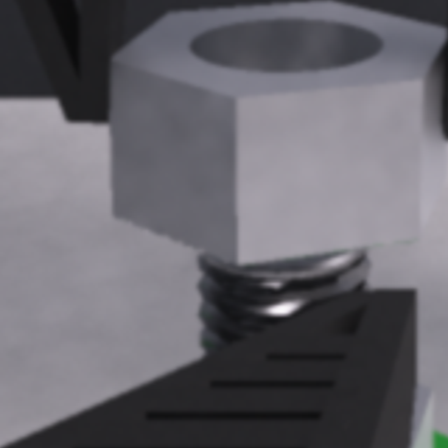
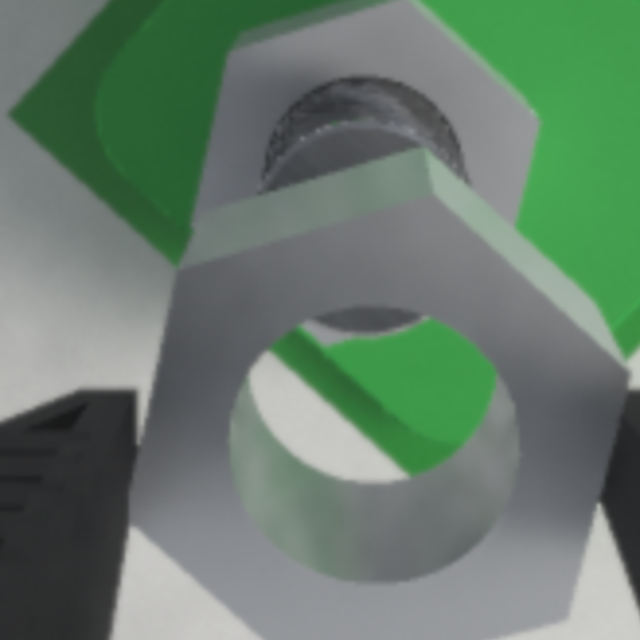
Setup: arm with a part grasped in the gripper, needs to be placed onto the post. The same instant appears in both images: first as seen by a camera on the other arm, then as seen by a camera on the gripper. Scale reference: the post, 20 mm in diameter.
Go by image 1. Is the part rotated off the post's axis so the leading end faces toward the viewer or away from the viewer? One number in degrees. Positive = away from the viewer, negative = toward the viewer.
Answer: 0
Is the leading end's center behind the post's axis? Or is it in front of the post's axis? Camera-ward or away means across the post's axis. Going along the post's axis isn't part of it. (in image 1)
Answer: In front
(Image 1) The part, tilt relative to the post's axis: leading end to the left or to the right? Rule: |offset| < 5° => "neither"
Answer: neither
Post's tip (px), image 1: (284, 233)
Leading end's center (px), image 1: (287, 196)
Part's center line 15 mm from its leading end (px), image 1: (287, 62)
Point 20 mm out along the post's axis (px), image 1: (284, 65)
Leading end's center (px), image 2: (372, 363)
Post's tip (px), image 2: (364, 231)
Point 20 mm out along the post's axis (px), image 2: (364, 301)
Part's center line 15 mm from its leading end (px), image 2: (373, 435)
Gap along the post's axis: 8.0 mm
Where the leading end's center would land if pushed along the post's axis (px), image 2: (371, 331)
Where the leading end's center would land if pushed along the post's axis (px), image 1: (287, 266)
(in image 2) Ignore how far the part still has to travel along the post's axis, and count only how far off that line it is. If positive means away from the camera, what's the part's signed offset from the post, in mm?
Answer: +8.9 mm
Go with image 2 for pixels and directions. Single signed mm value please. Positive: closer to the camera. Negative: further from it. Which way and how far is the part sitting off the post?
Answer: -8.9
